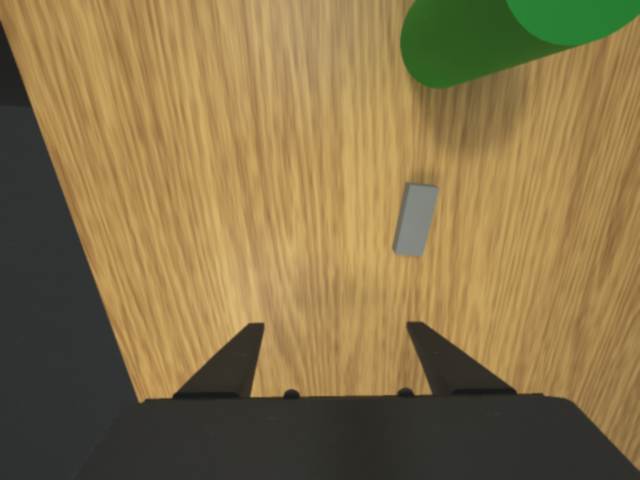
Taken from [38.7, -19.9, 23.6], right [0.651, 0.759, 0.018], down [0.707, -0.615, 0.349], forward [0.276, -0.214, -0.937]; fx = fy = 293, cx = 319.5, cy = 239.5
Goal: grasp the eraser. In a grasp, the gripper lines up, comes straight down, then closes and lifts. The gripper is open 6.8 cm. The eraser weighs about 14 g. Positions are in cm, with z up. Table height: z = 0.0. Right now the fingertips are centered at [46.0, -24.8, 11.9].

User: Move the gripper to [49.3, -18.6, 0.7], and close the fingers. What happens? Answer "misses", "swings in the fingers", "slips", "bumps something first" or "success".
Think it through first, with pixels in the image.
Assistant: Open fingertips: [369, 224] and [452, 223]
Their height above the table: 0.7 cm
Way in: clear.
The fingers overlap it by 0.6 cm from their tips.
Width at the pads: 2.3 cm
Once gripped, the pads press on it about 5° from head-on.
Weight: about 14 g
Center of mass: [414, 219], 0.3 cm horizontally from the middle of where it's gripped
The pads can hold that.
Answer: success
